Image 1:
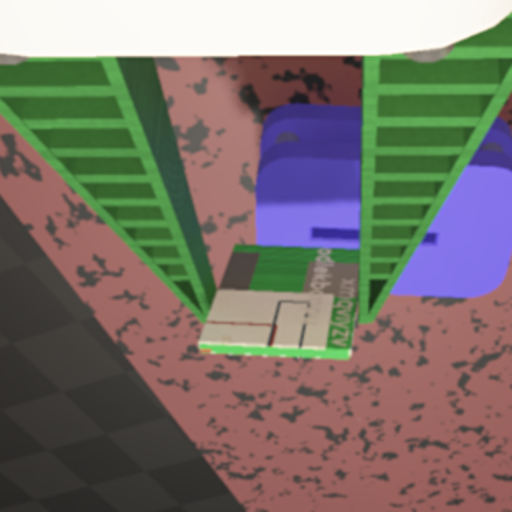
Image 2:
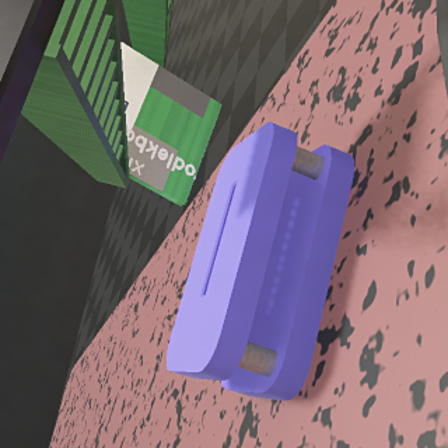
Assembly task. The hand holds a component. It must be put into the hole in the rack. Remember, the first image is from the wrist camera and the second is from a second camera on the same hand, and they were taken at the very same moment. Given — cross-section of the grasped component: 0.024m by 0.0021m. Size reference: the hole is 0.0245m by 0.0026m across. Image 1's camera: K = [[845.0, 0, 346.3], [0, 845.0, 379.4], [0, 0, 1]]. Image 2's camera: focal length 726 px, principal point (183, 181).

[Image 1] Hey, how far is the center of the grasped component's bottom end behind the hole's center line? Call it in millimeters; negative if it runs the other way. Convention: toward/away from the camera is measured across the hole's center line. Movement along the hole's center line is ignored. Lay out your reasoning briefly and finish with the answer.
Image 1: leading end at (299, 250), hole at (374, 236)
Image 2: leading end at (202, 154), hole at (218, 237)
Let g be the gap along the axis, d the offset away from image 1's camera, and s the offset to the right in image 1
s ≈ -14.4 mm
In image 1 it looks 2.0 mm out along the axis: 0.63 g + 0.77 d + 0.05 s = 2.0
In image 2 it looks 9.0 mm out along the axis: 0.96 g + 0.26 d - 0.08 s = 9.0
Solving: g = 9.3 mm, d = -4.1 mm
=> -4.1
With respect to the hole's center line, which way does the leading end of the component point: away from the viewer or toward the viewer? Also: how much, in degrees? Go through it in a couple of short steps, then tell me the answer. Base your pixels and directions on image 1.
Leading end at (299, 250)
30 mm back along its center line: (276, 344)
If it were straight, that would be at (292, 370)
The difference has a component of 23.9 px toward the viewer
At about 4.21 px/mm, that's 23.9 / 4.21 = 5.7 mm
Its back end leans asin(5.7 / 30) = 11° that way, so its leading end points away from the viewer
=> 11 deg away
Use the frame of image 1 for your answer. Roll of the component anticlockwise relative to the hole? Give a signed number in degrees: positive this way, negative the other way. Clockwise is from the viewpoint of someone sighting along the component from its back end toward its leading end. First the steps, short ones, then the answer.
Across its leading end, its midline runs from (235, 248) to (363, 253)
Matched to the hole, that would run from (235, 244) to (363, 256)
So it's rolled about 4° anticlockwise
=> 4
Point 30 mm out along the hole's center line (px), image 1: (378, 347)
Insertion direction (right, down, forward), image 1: [0.00, -0.75, 0.66]
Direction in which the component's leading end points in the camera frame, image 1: [0.08, -0.61, 0.79]
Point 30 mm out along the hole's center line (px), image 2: (82, 187)
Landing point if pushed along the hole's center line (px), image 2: (242, 170)
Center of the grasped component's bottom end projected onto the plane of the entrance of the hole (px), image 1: (300, 219)
